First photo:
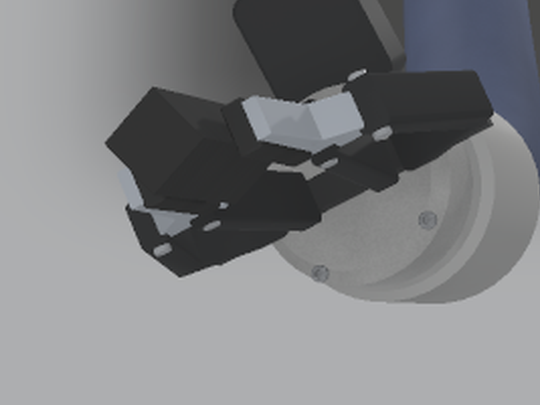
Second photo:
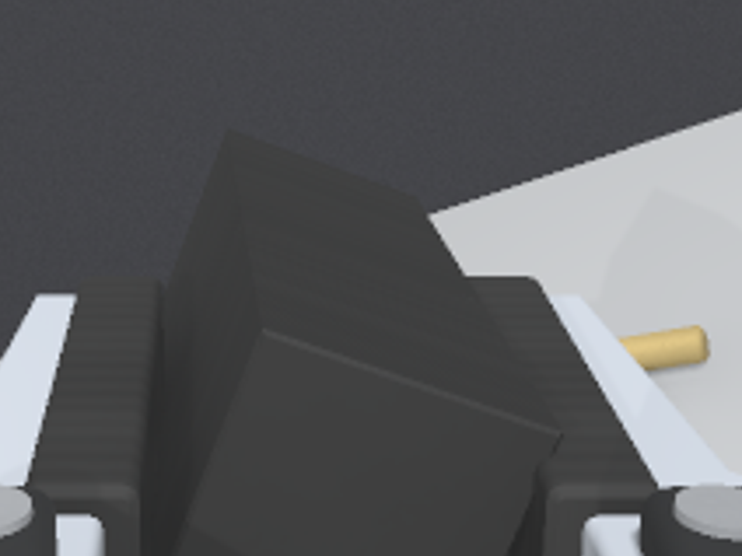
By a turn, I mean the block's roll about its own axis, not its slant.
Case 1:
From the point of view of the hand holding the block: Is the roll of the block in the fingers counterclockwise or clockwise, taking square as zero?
clockwise
